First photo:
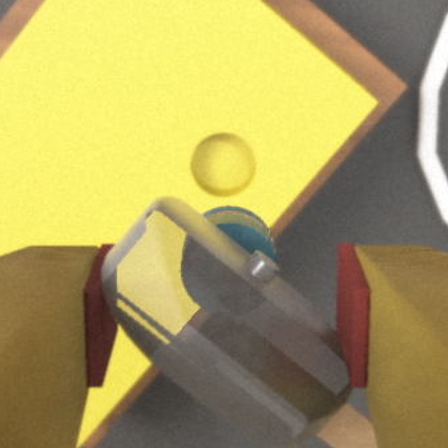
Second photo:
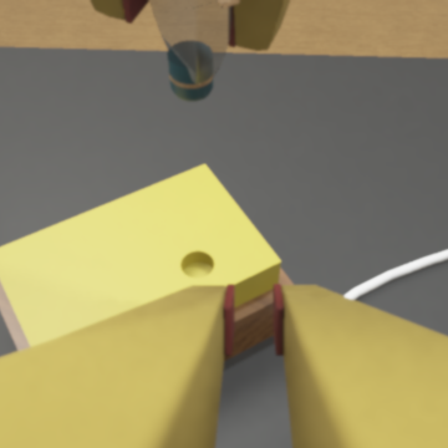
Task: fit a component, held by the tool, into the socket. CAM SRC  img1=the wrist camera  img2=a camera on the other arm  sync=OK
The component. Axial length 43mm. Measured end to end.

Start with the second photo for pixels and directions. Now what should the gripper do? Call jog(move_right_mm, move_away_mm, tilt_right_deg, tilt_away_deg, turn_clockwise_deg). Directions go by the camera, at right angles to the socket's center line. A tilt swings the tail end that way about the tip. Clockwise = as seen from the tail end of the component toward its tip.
jog(-2.6, -3.4, 0, 0, 0)
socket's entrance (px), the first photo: [223, 165]
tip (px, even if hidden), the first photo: [228, 246]
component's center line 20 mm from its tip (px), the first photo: [229, 300]
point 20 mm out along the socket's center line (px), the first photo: [222, 191]
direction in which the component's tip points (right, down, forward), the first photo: [0.00, -0.28, 0.96]
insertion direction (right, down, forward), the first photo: [0.00, -0.29, 0.96]
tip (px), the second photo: [192, 89]
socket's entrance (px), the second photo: [197, 264]
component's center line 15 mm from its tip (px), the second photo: [188, 31]
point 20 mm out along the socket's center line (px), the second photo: [193, 225]
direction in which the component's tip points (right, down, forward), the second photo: [-0.03, 0.55, 0.84]
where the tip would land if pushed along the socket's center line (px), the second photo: [204, 255]
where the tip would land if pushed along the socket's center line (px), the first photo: [228, 140]
